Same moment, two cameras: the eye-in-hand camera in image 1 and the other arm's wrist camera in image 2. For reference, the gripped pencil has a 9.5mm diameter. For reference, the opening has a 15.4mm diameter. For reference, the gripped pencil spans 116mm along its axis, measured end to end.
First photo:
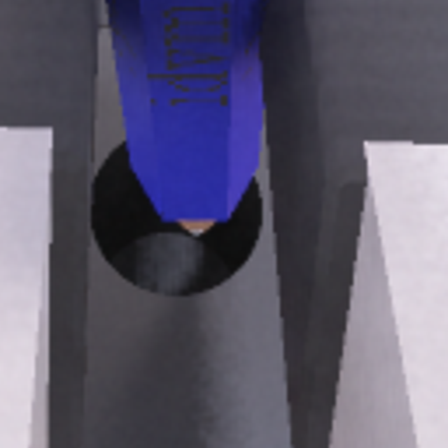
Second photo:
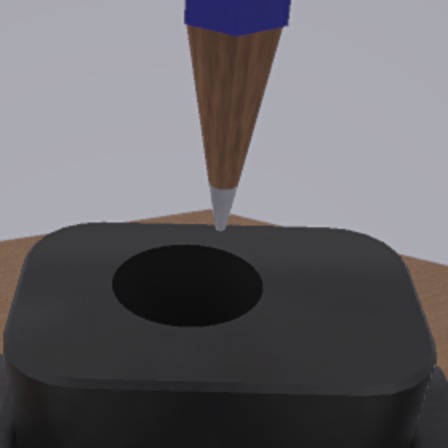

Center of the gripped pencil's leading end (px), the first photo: (196, 229)
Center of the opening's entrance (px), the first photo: (175, 209)
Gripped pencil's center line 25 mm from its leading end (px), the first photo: (193, 145)
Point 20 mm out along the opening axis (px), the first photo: (181, 144)
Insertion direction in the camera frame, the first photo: [0.05, 0.38, 0.92]
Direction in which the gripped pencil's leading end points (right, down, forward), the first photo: [0.10, 0.38, 0.92]
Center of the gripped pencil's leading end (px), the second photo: (220, 228)
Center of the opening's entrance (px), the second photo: (187, 283)
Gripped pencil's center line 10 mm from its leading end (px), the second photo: (227, 129)
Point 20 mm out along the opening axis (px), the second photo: (195, 79)
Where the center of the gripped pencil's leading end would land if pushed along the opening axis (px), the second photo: (217, 275)
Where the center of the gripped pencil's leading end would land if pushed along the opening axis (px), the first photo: (194, 243)

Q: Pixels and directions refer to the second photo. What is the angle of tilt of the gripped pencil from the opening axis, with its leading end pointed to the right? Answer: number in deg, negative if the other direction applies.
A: 0

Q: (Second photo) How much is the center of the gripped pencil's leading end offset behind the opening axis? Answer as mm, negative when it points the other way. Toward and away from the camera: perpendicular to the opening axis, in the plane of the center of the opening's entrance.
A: 1.8

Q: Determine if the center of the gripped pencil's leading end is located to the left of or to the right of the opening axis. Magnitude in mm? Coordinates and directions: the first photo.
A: 1.6 mm right
